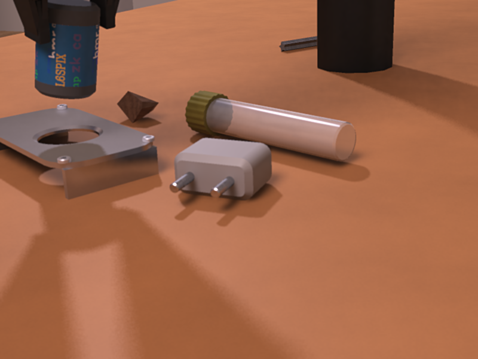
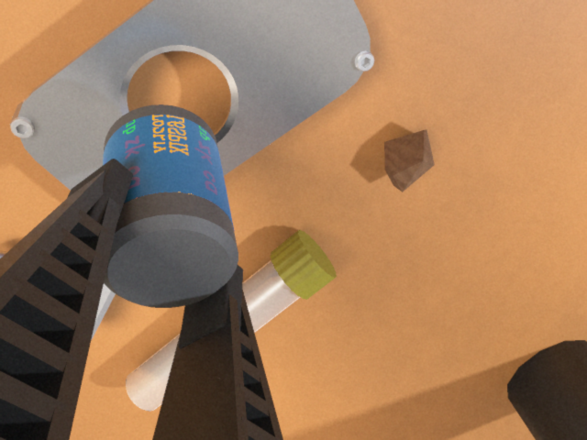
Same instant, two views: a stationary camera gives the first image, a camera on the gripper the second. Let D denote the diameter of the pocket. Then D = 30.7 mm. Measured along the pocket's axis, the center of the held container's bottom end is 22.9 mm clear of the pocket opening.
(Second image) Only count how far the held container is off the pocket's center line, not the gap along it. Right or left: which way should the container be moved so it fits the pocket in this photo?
right
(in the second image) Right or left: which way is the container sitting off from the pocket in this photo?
left
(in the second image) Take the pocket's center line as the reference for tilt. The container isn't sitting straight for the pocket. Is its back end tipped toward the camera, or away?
Away
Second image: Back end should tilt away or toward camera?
toward
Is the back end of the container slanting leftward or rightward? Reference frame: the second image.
It slants leftward.
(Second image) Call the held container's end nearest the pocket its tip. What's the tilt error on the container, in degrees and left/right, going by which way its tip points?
2° right
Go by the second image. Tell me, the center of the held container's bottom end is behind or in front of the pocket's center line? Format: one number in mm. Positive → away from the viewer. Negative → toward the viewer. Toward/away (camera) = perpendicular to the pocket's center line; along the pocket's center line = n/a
2.0
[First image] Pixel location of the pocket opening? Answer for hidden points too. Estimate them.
[68, 134]
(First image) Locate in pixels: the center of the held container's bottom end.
[65, 92]
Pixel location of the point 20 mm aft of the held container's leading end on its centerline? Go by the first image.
[67, 51]
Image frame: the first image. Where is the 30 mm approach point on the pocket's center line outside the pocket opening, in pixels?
[60, 75]
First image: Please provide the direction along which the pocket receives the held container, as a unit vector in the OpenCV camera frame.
[0.03, 0.94, 0.34]
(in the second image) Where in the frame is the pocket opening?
[180, 103]
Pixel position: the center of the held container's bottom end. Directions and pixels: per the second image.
[162, 147]
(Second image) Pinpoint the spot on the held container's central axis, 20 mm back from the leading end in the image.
[165, 198]
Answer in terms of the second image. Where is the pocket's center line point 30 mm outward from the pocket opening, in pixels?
[190, 150]
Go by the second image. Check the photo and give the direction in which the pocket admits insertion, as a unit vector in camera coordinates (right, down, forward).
[-0.25, -0.57, 0.78]
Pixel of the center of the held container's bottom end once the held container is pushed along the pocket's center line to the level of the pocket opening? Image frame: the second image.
[158, 112]
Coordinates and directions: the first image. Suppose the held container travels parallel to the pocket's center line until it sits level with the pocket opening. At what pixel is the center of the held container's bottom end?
[71, 137]
